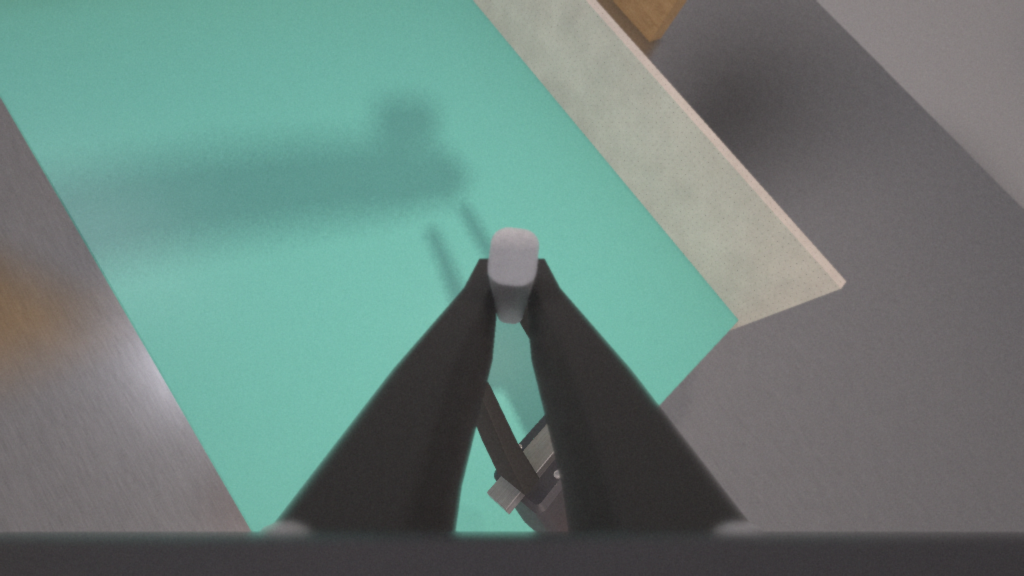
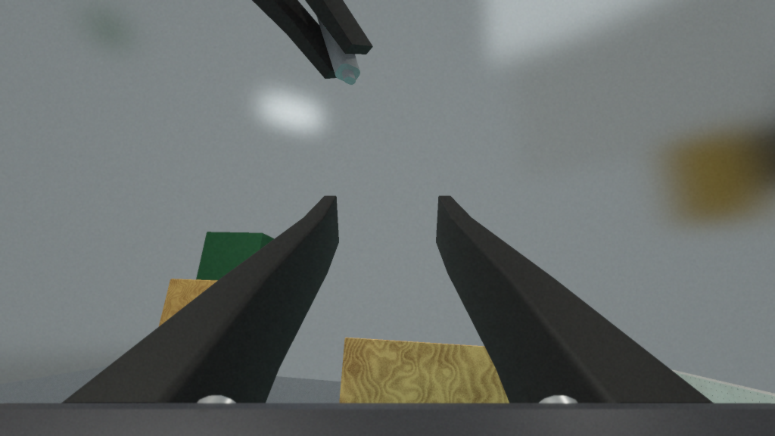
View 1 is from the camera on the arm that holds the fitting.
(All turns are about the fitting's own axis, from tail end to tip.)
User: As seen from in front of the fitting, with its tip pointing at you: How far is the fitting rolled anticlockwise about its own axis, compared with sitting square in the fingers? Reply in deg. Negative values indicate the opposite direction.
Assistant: 7

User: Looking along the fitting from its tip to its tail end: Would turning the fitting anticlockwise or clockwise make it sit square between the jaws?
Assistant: clockwise
